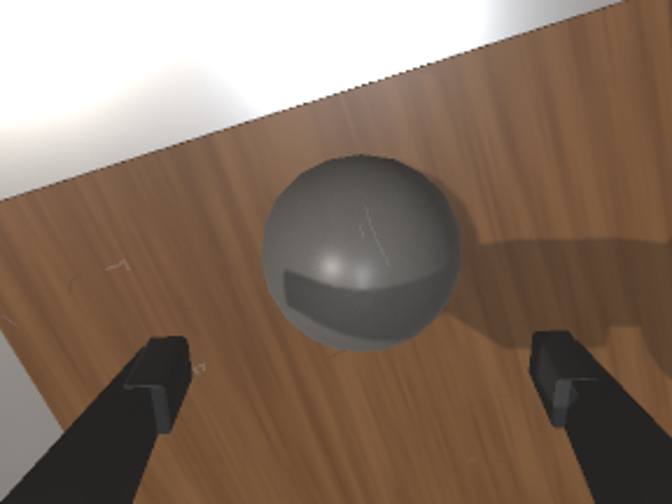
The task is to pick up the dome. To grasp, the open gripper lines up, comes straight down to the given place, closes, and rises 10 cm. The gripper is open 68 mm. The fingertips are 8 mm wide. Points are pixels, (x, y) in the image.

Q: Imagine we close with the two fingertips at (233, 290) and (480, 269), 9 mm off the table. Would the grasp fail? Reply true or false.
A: false
